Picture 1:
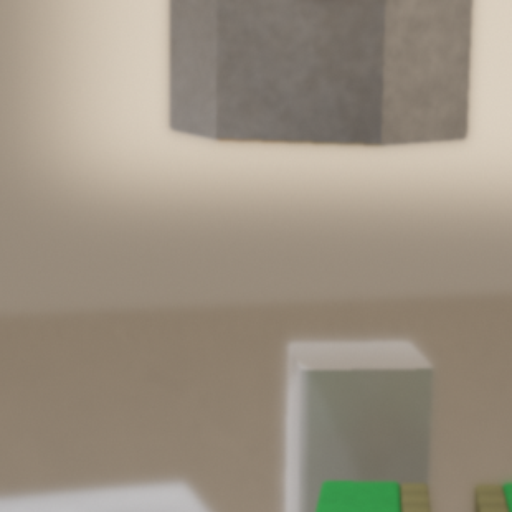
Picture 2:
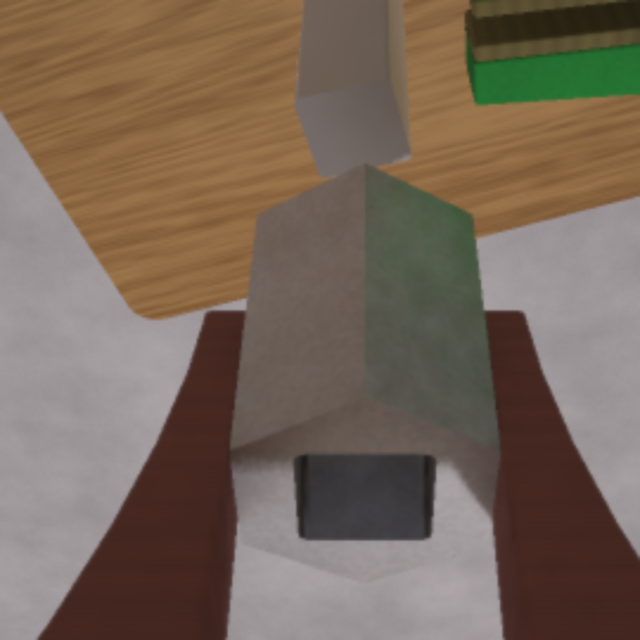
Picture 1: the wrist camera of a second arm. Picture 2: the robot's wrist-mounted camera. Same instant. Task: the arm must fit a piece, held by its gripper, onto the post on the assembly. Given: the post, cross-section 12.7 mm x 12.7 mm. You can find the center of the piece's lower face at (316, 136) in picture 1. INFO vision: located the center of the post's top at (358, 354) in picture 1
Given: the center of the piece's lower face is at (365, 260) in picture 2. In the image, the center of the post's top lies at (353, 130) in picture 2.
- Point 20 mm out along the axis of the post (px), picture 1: (363, 147)
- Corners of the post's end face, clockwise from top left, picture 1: (286, 341), (409, 340), (436, 368), (301, 370)
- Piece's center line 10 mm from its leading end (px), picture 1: (318, 26)
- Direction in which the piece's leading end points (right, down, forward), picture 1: [-0.03, 0.98, 0.19]
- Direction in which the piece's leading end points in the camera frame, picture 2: [0.00, -0.68, 0.74]
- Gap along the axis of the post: 21 mm
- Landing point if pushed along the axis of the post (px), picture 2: (365, 157)
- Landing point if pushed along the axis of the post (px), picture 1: (312, 355)
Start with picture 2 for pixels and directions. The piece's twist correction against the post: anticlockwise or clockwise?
The twist correction is anticlockwise.
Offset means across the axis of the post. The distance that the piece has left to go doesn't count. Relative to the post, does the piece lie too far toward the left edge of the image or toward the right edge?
It lies too far toward the right edge.
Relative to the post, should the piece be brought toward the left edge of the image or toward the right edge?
It should be brought toward the left edge.
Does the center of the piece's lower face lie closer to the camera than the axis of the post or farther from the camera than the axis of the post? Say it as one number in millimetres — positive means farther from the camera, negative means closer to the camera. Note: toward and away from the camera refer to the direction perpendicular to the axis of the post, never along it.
+4
